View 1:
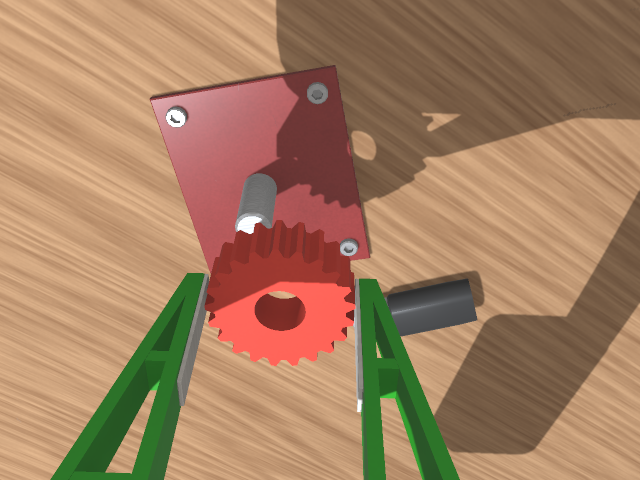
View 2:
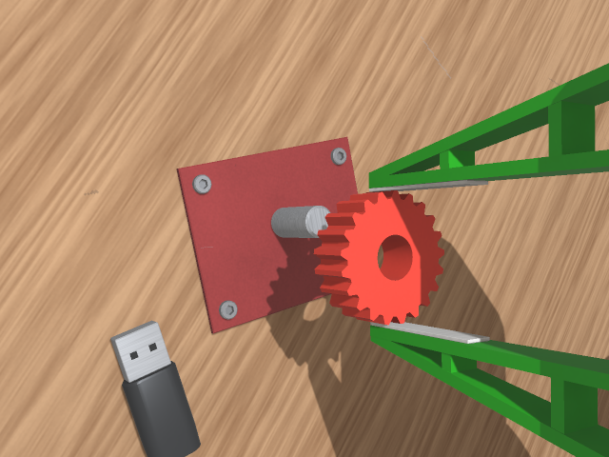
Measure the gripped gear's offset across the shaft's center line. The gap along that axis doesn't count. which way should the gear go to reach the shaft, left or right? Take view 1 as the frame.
left

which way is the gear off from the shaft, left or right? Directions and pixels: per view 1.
right

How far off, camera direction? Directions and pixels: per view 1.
1 mm too close to the camera.

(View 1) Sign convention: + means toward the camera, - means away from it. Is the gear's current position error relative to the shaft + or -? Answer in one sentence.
The error is +.

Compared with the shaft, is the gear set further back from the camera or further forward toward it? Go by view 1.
Further forward
